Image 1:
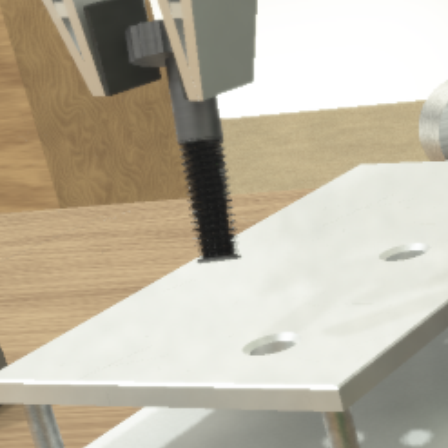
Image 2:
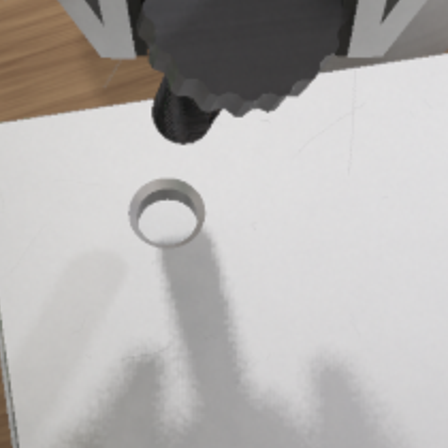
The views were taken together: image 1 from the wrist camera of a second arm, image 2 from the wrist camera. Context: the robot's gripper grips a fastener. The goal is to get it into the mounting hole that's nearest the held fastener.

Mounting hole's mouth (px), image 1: (271, 344)
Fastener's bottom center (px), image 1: (219, 260)
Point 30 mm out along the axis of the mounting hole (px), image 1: (231, 185)
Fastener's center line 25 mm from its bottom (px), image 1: (197, 118)
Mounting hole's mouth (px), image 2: (166, 213)
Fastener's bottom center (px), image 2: (181, 114)
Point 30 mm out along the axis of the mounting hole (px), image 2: (160, 95)
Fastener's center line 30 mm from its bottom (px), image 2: (224, 34)
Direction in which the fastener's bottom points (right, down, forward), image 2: [-0.15, -0.04, 0.99]
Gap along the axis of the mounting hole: 17.7 mm
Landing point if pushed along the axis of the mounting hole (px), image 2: (183, 181)
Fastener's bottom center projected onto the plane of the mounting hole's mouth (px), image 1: (243, 353)

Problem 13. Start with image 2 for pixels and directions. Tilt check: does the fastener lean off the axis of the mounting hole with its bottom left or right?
Left

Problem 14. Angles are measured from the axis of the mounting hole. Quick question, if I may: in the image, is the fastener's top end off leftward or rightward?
It is off 8.3° rightward.

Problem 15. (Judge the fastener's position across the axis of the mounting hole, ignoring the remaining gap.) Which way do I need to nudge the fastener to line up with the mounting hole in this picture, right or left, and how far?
Left, 2.5 mm

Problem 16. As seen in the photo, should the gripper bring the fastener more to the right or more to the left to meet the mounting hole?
It should bring it more to the left.

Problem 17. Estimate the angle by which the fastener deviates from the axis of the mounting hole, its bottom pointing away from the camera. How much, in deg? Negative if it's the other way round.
15.9

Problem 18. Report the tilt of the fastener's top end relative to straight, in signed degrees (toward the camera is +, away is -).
+15.9°

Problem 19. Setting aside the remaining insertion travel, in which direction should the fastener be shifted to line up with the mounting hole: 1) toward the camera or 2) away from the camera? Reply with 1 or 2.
1

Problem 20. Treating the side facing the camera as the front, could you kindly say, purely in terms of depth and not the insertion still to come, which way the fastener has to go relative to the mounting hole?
Toward the front
